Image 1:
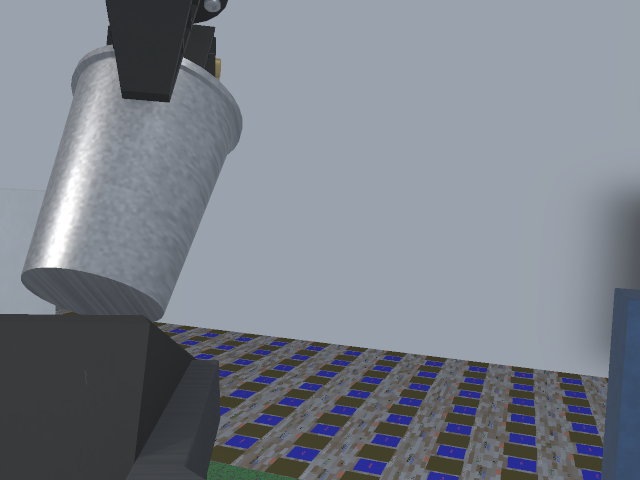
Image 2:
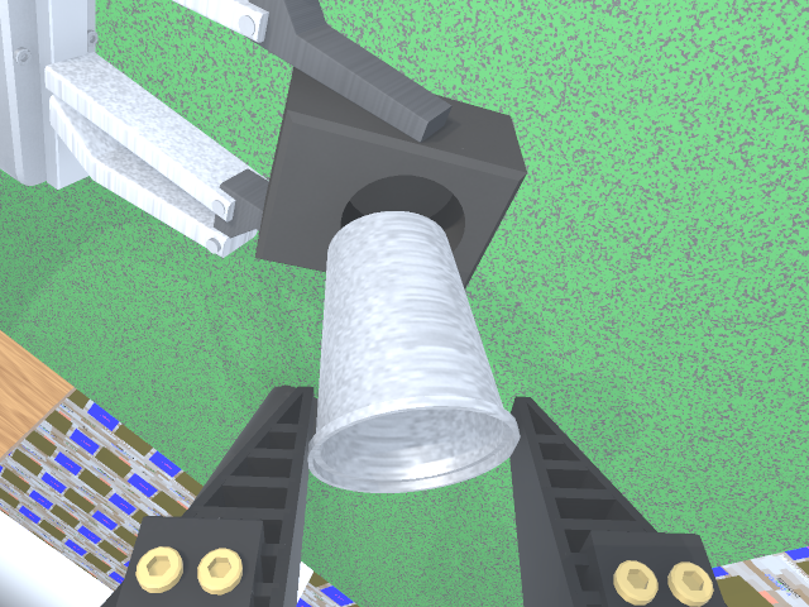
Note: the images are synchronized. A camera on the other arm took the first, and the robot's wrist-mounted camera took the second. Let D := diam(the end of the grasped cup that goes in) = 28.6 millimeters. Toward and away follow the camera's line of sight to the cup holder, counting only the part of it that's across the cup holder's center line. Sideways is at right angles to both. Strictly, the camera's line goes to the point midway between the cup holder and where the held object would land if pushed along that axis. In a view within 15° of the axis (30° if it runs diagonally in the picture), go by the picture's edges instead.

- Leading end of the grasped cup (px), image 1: (94, 298)
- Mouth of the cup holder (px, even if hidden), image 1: (90, 350)
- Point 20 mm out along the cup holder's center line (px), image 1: (104, 258)
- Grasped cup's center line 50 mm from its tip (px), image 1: (159, 110)
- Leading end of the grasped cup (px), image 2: (388, 252)
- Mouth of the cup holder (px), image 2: (403, 227)
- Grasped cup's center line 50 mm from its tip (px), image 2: (414, 452)
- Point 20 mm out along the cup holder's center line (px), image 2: (406, 283)
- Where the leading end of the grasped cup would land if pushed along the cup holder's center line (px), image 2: (387, 226)
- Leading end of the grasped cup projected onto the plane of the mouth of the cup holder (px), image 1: (86, 347)
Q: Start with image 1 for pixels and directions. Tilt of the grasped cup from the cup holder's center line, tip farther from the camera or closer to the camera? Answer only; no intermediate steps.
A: Closer
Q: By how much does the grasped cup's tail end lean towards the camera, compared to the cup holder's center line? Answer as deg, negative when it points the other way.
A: -4
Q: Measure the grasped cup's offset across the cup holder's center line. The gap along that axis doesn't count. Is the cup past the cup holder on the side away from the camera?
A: No
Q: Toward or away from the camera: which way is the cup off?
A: Toward the camera
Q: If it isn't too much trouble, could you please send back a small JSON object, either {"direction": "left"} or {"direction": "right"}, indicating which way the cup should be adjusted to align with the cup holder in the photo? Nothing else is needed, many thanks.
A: {"direction": "right"}
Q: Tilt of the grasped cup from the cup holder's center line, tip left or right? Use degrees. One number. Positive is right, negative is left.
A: -10
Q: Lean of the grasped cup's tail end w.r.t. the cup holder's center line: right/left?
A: Right
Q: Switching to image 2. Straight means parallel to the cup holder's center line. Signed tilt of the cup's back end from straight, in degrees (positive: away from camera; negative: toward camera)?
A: +10°
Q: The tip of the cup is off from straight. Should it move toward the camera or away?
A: away
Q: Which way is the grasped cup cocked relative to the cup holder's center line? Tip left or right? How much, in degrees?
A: Left, 4 degrees
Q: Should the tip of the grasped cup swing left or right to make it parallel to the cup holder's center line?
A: Right
